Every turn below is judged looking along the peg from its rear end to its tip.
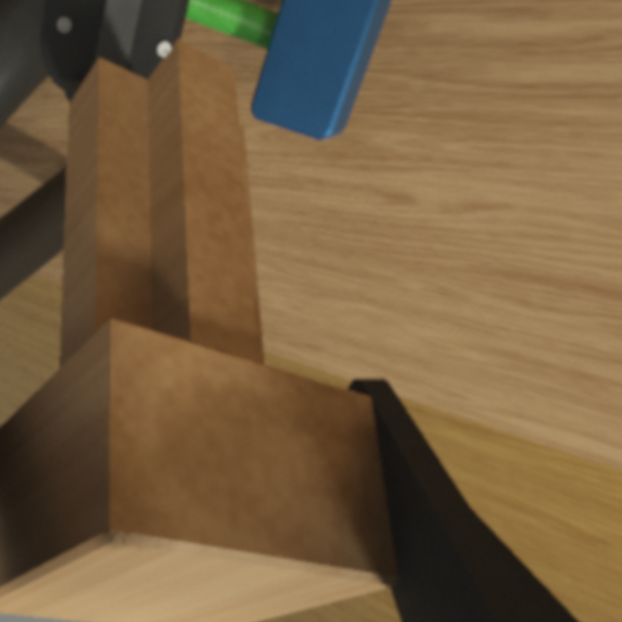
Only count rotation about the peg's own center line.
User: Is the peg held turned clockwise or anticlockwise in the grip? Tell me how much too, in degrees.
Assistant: clockwise, 29.6°
